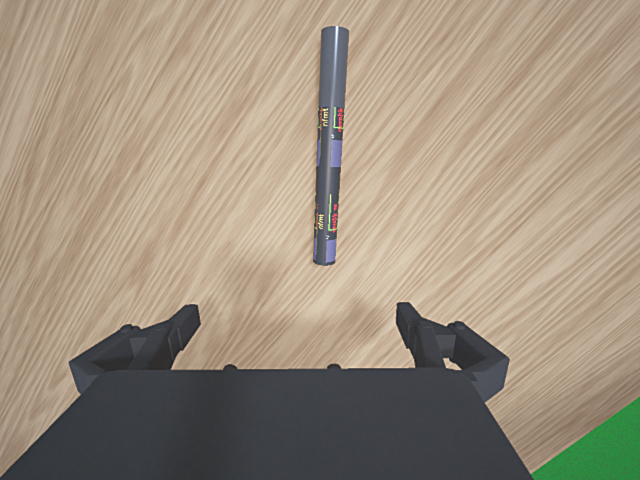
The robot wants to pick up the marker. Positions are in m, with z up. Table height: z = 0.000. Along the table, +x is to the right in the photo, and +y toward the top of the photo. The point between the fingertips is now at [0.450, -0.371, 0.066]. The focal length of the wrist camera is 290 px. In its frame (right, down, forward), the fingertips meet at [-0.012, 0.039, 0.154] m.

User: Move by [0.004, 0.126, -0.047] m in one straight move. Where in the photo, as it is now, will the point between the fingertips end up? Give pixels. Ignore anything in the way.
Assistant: [306, 68]

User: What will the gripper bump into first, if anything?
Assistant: Nothing

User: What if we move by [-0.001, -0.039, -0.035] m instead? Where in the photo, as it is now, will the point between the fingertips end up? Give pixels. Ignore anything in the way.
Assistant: [301, 335]

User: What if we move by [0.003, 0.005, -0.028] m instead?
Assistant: [306, 281]

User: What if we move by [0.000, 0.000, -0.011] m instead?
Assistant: [298, 303]

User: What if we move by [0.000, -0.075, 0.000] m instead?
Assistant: [300, 421]
